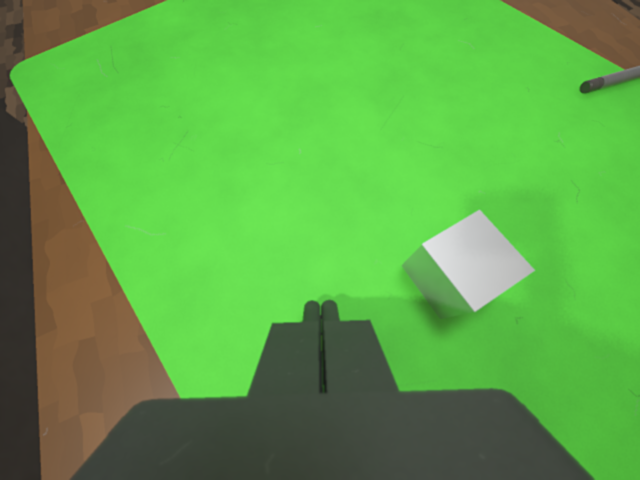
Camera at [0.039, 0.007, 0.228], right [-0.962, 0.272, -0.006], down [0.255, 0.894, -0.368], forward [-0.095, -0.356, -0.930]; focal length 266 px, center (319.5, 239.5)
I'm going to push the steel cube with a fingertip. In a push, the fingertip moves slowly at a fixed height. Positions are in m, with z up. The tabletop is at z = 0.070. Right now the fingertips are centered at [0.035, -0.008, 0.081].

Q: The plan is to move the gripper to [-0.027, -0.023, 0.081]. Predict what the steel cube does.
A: It slides, and turns clockwise by about 10° (seen from above).

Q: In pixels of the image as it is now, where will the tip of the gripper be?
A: [416, 257]

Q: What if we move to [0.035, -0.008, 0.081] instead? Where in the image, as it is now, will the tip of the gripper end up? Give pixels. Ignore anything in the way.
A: [320, 313]

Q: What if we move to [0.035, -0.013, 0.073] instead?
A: [318, 305]

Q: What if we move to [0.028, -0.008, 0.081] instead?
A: [332, 309]

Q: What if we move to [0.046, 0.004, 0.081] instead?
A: [307, 343]
